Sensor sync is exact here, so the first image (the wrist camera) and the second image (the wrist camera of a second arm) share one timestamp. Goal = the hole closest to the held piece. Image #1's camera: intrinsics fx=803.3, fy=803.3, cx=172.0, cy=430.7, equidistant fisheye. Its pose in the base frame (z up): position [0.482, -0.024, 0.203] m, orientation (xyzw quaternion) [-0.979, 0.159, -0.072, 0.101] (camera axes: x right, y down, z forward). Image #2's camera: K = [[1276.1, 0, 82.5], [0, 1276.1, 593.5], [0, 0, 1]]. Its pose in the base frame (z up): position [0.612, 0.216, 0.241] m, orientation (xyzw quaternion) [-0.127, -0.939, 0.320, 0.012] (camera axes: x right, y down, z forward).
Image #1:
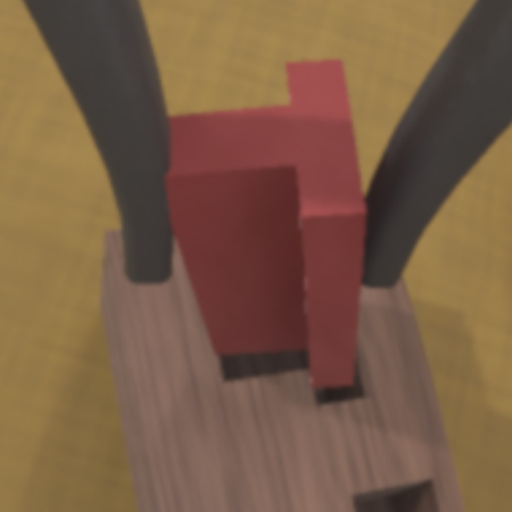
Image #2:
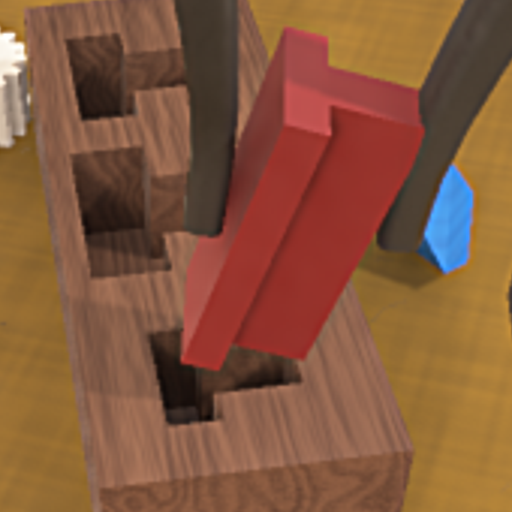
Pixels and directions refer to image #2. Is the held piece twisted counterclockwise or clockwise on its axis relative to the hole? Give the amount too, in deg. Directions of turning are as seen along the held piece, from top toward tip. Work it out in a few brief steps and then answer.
Across its tip, its midline runs from (183, 315) to (304, 342)
Matched to the hole, that would run from (184, 324) to (302, 333)
So it's rolled about 11° clockwise
Answer: 11° clockwise

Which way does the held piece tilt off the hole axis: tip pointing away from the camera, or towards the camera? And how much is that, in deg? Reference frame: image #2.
5° away

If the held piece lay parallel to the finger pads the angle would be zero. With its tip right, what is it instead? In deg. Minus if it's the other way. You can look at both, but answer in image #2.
-11

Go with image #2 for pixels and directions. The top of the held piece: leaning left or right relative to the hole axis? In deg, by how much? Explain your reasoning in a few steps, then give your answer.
Tip at (244, 328)
50 mm back along its center line: (333, 144)
If it were straight, that would be at (255, 120)
The difference has a component of 78.6 px right
At about 5.52 px/mm, that's 78.6 / 5.52 = 14.2 mm
Its top leans asin(14.2 / 50) = 16° that way, so its tip points left
Answer: 16° right
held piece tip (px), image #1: (280, 326)
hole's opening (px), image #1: (286, 340)
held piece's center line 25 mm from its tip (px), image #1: (272, 266)
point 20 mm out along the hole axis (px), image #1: (311, 306)
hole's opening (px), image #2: (225, 367)
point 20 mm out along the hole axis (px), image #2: (227, 296)
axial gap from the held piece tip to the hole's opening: 10.5 mm
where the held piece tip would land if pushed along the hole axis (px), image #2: (242, 365)
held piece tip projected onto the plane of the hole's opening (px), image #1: (269, 343)
